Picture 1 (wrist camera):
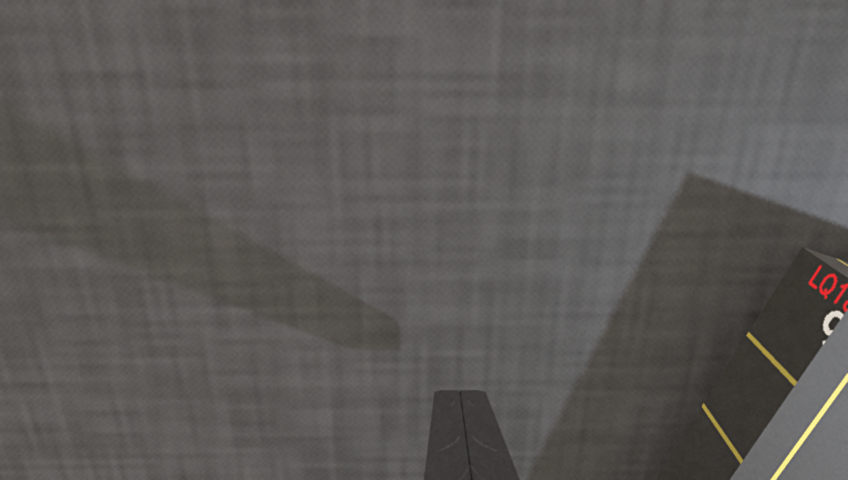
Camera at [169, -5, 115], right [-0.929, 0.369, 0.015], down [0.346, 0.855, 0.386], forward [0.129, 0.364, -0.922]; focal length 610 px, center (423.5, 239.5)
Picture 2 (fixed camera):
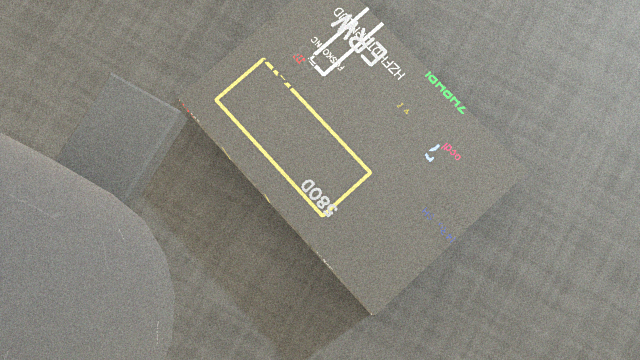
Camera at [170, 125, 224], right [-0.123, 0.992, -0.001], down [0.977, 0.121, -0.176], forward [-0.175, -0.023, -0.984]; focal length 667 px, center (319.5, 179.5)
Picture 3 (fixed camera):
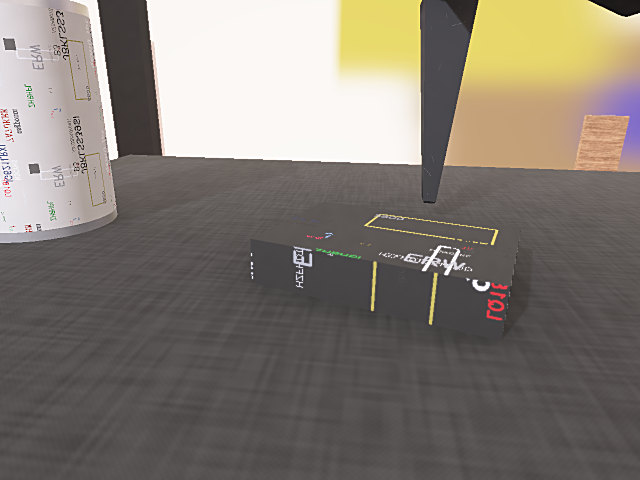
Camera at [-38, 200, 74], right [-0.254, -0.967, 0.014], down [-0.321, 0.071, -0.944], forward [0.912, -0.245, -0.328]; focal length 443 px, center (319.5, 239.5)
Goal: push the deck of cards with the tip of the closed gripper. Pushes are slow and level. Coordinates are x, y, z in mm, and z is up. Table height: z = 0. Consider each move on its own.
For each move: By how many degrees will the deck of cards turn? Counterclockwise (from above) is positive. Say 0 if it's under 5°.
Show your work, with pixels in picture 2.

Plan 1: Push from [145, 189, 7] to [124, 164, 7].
Center of mass: [349, 140]
Path: [527, 246] to [456, 173]
Looking along the push, its line passes 19 mm right of the center of mass.
Pushing on the right turns it counterclockwise.
Answer: 10

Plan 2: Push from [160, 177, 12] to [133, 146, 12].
Center of mass: [349, 140]
Path: [490, 286] to [399, 189]
The line of the push goes through the center of mass.
That leaves almost no lever to turn it.
Answer: 0

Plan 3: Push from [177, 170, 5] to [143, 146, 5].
Center of mass: [349, 140]
Path: [458, 338] to [394, 225]
The line of the push goes through the center of mass.
That leaves almost no lever to turn it.
Answer: 0
